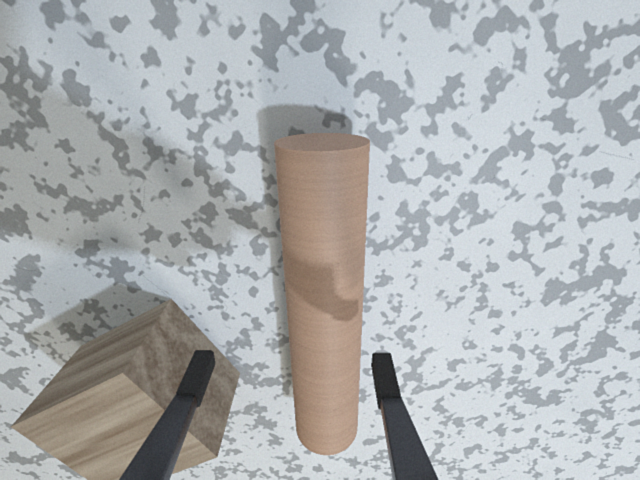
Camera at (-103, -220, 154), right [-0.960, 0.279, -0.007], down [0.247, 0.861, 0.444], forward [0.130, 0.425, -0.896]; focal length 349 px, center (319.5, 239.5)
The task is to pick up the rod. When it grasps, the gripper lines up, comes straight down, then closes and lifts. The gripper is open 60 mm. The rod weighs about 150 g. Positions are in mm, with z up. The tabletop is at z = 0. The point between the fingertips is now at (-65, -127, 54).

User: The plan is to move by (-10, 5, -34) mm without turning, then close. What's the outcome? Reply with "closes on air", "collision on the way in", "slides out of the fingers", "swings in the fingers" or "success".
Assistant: success
